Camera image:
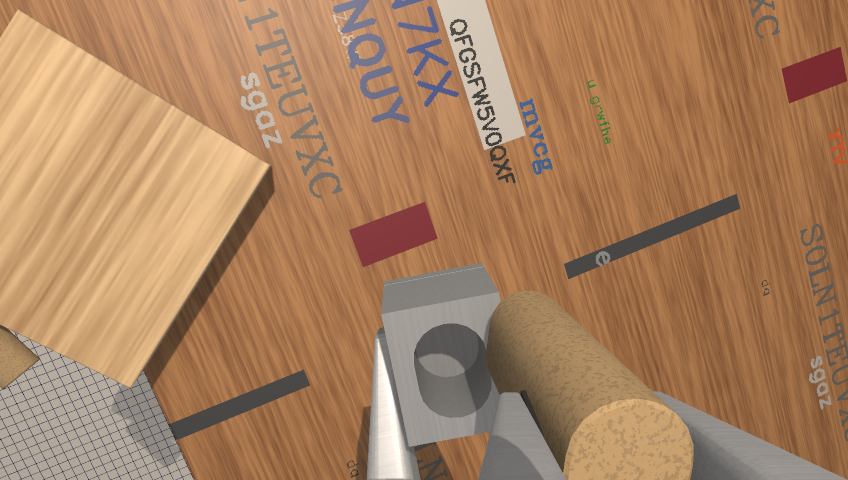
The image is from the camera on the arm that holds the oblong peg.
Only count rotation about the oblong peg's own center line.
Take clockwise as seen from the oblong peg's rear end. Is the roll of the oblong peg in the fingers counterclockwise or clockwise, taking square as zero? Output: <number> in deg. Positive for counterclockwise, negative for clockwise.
-6

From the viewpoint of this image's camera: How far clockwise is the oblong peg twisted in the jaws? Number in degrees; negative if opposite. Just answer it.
6

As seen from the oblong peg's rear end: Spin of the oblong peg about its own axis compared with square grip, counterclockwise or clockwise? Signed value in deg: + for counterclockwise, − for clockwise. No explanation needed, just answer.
-6
